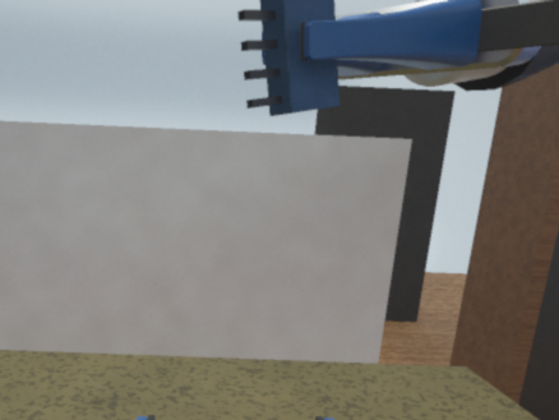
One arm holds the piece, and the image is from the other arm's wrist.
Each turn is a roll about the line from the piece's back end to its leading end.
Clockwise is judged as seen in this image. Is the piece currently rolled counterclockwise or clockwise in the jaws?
Counterclockwise
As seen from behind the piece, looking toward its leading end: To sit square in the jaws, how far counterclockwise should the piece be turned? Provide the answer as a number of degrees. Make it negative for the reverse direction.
5
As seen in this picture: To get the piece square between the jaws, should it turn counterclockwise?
No
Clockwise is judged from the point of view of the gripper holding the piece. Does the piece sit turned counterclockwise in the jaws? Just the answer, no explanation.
No
